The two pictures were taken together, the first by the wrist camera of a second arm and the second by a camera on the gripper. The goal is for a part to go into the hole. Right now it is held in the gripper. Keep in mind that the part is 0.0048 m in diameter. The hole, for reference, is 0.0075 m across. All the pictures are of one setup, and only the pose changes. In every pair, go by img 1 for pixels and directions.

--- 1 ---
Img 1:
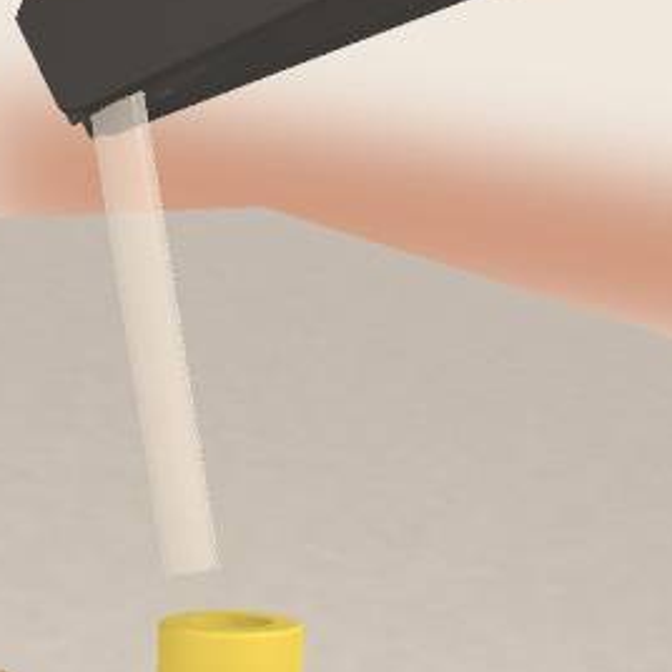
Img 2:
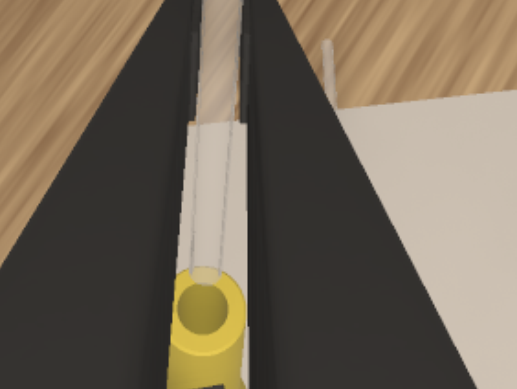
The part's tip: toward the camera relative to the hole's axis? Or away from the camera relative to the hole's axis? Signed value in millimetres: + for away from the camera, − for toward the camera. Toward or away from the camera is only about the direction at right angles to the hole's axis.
+0.9
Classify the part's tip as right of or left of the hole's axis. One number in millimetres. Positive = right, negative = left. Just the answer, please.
-3.5

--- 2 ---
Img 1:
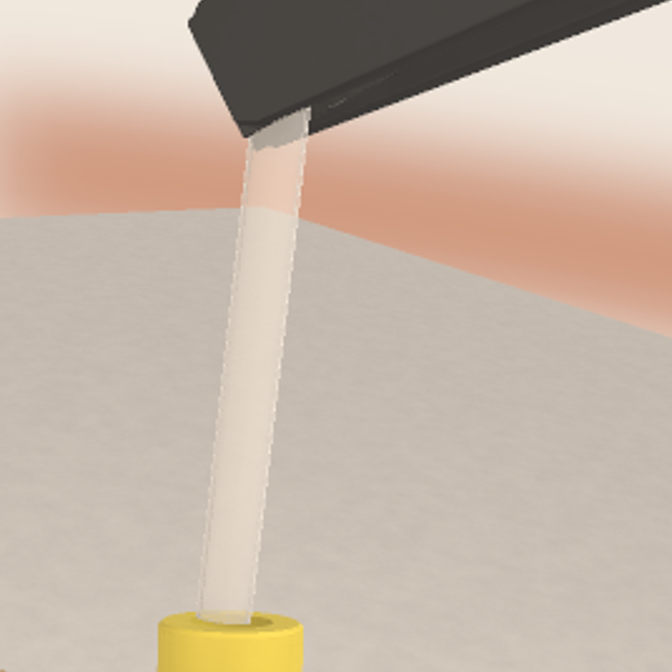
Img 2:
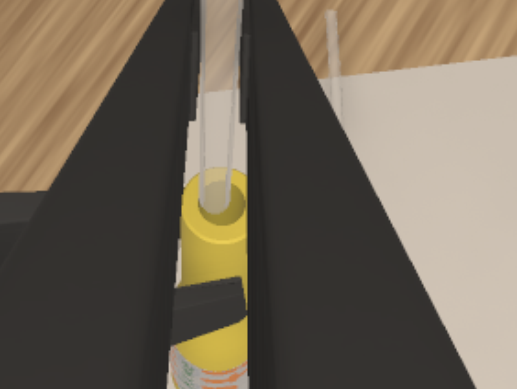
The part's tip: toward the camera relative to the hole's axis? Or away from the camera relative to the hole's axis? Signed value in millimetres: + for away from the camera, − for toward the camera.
-1.0
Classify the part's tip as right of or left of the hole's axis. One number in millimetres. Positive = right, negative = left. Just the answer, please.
-0.7
